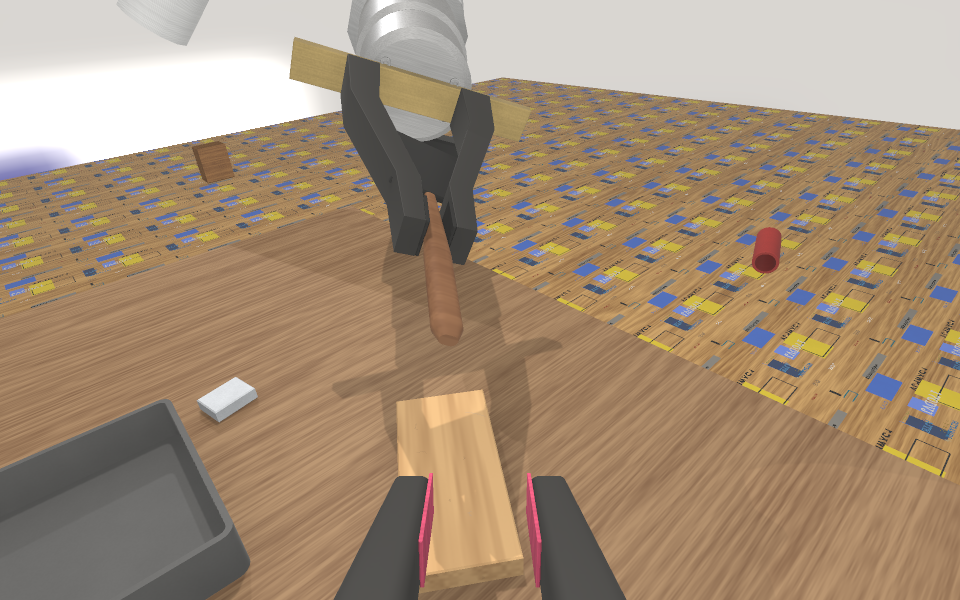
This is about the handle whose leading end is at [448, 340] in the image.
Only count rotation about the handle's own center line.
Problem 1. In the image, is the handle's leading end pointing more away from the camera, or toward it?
toward
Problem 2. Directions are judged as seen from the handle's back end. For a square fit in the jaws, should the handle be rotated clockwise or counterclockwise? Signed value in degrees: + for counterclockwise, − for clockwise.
-10
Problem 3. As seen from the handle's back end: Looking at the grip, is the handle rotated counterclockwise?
yes
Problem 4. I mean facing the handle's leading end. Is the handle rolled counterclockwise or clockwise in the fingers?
clockwise
